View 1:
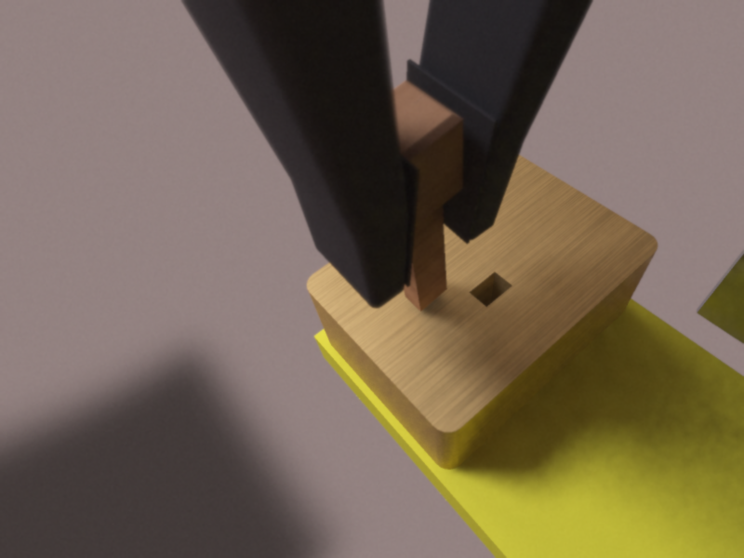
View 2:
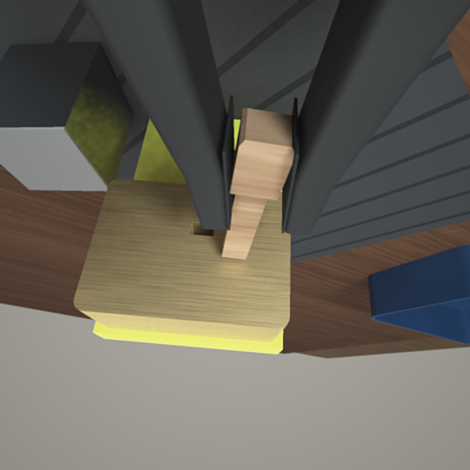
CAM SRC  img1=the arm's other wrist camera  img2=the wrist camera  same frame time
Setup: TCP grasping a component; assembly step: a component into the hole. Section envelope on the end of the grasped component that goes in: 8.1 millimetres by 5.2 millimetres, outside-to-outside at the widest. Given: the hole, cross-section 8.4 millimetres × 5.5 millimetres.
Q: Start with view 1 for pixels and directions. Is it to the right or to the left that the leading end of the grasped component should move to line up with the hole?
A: Right

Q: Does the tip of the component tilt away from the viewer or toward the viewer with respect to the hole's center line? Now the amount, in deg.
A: Away, 7°

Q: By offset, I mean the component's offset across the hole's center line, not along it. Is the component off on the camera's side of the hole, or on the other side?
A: the camera's side

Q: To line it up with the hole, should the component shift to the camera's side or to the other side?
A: the other side

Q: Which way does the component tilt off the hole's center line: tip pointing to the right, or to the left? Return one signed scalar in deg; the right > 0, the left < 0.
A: 1

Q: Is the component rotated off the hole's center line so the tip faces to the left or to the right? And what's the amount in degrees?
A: Right, 1°

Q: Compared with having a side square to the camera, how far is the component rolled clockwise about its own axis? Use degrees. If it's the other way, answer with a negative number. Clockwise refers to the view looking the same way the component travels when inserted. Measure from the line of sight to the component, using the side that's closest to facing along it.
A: -36
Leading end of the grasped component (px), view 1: (426, 292)
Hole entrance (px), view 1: (490, 289)
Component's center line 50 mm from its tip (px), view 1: (405, 139)
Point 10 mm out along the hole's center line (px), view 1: (493, 262)
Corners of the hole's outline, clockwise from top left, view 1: (468, 292), (494, 271), (512, 285), (486, 307)
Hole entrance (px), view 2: (202, 228)
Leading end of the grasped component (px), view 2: (234, 251)
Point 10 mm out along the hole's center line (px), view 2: (200, 214)
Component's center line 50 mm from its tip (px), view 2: (264, 142)
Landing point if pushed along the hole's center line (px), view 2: (234, 253)
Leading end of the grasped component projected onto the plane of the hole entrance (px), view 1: (426, 297)

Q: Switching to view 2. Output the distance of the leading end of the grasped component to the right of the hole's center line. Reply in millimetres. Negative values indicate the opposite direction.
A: 10.7

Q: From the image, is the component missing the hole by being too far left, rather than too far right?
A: No
